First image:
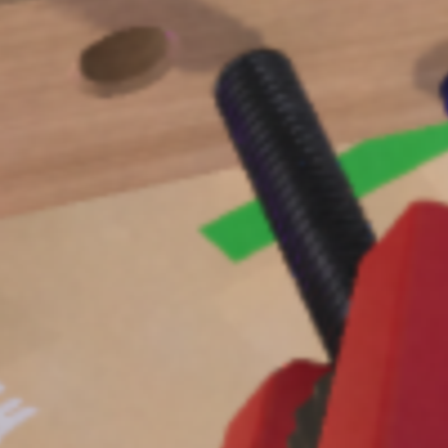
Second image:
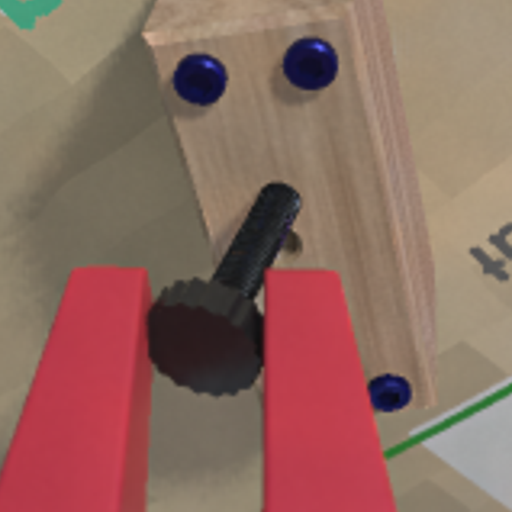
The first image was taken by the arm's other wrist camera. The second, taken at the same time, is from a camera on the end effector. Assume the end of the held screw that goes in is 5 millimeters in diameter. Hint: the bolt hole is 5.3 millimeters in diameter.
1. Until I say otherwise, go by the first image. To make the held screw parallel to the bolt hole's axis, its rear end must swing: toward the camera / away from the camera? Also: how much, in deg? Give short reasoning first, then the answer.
Tip at [251, 78]
10 mm back along its center line: [312, 210]
If it were straight, that would be at [299, 233]
The difference has a component of 14.6 px toward the camera
At about 8.94 px/mm, that's 14.6 / 8.94 = 1.6 mm
Its rear end leans asin(1.6 / 10) = 9° that way, so its tip points away from the camera
Answer: Away, 9°
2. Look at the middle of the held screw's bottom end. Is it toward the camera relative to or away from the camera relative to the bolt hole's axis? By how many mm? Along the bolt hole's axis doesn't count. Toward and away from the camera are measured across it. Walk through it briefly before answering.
The first image: tip at [251, 78], bolt hole at [126, 62]
The second image: tip at [281, 198], bolt hole at [275, 245]
Let g be the gap along the axis, d the offset away from the first image's camera, and s the offset to the right in the first image
s ≈ 6.4 mm
In the first image it looks 3.0 mm out along the axis: 0.84 g + 0.54 d - 0.02 s = 3.0
In the second image it looks -5.3 mm out along the axis: 0.64 g - 0.45 d - 0.63 s = -5.3
Solving: g = 1.0 mm, d = 4.2 mm
Answer: Away, 4.2 mm
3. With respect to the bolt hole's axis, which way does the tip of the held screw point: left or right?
Left
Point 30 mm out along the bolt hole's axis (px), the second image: [241, 436]
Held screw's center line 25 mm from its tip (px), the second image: [203, 344]
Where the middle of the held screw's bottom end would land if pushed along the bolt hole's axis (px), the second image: [282, 193]
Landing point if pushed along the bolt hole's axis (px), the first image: [246, 63]
